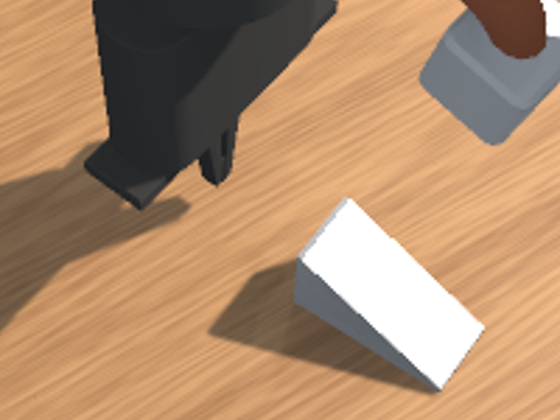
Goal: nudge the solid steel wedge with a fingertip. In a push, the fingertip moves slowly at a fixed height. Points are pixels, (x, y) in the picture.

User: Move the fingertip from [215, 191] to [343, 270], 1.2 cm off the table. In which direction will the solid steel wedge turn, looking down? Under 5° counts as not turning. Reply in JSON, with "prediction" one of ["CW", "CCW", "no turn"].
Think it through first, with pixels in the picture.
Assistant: In the picture, it goes mostly right.
The center of mass is at [370, 289].
The push's line passes through the center of mass.
Pushing right, through the center of mass, slides it with almost no turn.
Answer: {"prediction": "no turn"}
